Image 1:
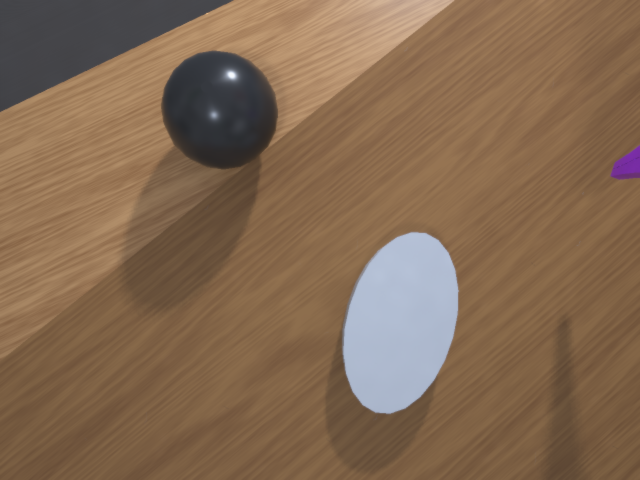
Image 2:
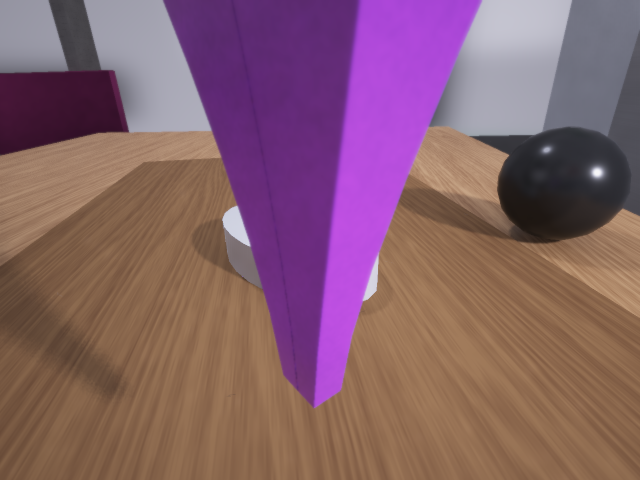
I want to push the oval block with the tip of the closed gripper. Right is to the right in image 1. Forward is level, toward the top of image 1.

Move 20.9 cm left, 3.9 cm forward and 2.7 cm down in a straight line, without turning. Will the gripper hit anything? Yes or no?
Yes
